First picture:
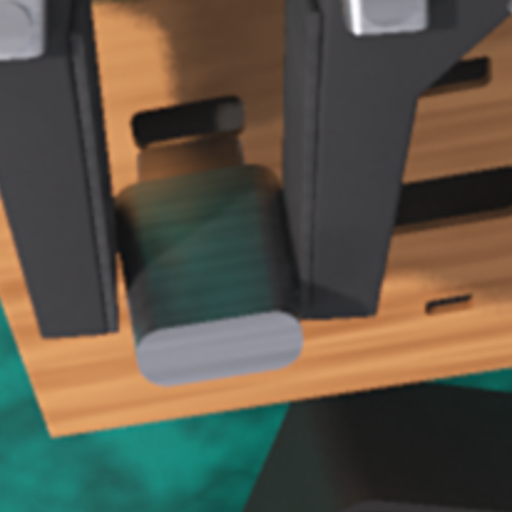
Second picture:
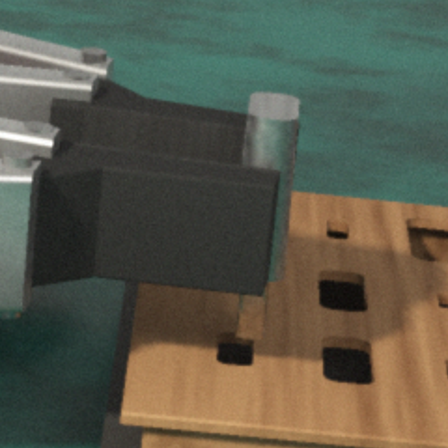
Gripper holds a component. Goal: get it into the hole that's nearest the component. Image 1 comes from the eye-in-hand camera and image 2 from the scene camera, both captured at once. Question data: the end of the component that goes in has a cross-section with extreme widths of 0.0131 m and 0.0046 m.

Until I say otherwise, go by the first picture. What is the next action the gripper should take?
Tilt the component's back end 2 deg left, pivoting on its tip. Shift the component 0.002 m to the near side. Then slide it straight in.

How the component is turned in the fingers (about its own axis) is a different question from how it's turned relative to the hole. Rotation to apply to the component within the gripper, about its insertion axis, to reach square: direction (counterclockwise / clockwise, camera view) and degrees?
clockwise, 5°
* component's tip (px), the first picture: (189,156)
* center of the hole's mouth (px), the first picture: (188,124)
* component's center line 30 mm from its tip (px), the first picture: (213,309)
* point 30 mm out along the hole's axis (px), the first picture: (201,271)
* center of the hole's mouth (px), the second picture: (235,348)
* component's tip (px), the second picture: (250,326)
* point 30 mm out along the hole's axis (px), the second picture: (254,171)
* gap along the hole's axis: 0.004 m
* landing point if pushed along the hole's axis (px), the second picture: (247,350)
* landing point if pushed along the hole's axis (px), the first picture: (187,138)
